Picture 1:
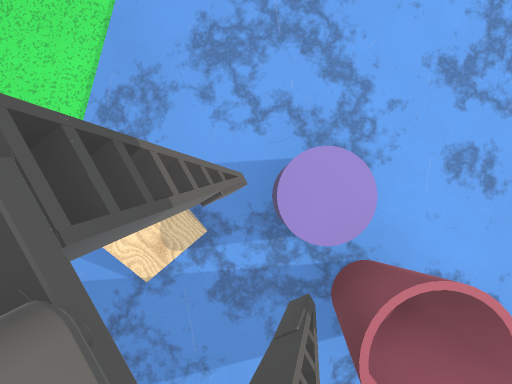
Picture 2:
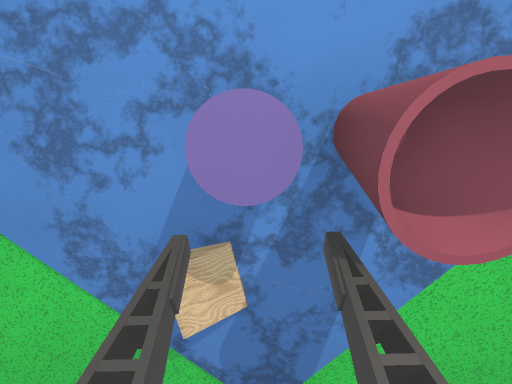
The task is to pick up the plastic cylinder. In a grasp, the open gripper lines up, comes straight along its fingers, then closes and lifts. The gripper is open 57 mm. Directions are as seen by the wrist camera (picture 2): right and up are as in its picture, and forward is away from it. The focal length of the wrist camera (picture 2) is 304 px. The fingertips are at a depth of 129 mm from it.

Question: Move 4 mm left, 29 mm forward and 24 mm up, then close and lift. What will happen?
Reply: It slips out as the fingers close.

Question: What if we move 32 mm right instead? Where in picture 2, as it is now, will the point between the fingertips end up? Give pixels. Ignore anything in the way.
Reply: (332, 241)

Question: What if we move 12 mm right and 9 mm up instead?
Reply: (285, 220)

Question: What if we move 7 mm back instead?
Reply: (256, 244)

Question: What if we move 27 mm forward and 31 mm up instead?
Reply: (256, 172)

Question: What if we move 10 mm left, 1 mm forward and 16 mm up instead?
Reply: (233, 205)

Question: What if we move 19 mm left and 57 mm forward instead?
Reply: (225, 226)

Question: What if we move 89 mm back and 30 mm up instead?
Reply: (258, 126)

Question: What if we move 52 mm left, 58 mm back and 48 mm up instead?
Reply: (34, 74)
